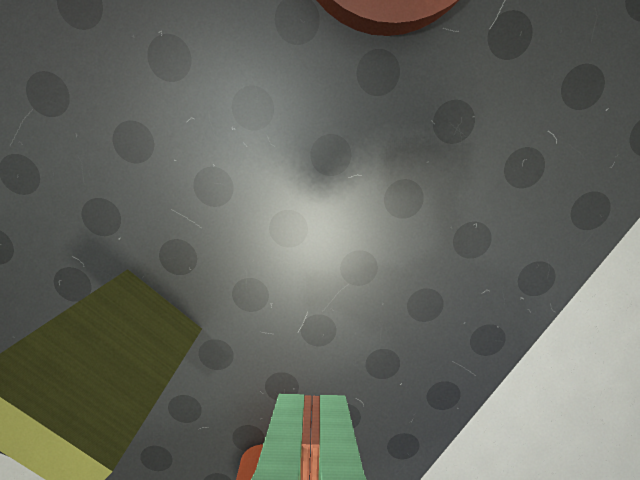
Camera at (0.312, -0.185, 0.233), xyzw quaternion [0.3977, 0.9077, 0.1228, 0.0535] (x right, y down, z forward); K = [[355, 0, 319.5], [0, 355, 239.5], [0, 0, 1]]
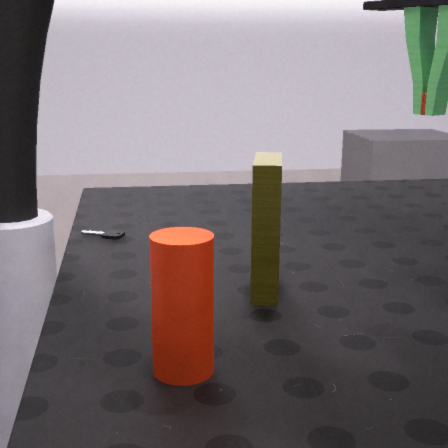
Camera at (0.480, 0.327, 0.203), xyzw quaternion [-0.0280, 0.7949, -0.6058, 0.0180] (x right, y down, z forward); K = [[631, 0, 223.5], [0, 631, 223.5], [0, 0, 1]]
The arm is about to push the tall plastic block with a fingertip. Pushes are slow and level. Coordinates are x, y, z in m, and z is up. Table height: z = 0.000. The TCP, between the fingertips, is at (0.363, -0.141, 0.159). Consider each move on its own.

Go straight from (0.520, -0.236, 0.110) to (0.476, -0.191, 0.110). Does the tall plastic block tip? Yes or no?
Yes

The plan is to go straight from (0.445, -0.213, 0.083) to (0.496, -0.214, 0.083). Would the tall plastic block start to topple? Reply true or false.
true
